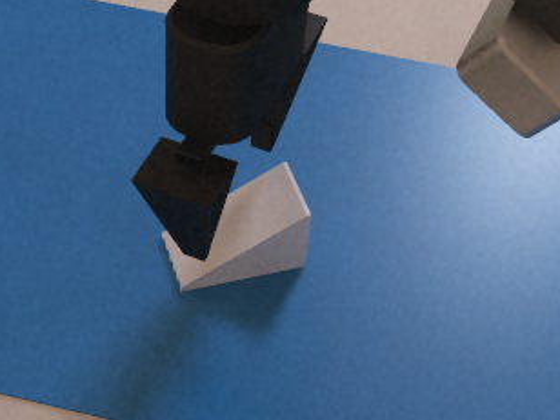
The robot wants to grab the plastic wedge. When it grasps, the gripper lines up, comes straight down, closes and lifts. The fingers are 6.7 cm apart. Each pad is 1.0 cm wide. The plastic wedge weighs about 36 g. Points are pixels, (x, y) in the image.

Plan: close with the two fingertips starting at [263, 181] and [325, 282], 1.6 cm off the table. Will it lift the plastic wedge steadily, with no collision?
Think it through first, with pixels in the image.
Way in: clear.
The fingers overlap it by 1.8 cm from their tips.
Width at the pads: 3.5 cm
Once gripped, the pads press on it about 5° from head-on.
Weight: about 36 g
Center of mass: [251, 230], 1.8 cm horizontally from the middle of where it's gripped
The pads can hold that.
Answer: Yes
